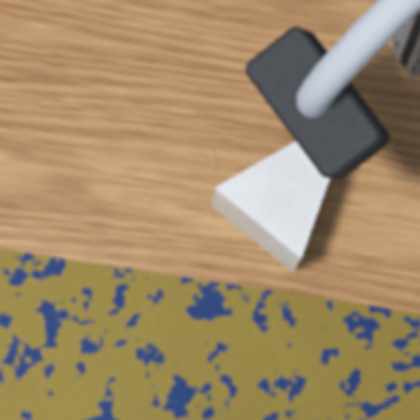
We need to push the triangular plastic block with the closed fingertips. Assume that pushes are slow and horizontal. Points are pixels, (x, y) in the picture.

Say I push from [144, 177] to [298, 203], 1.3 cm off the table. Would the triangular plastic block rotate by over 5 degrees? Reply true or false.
true
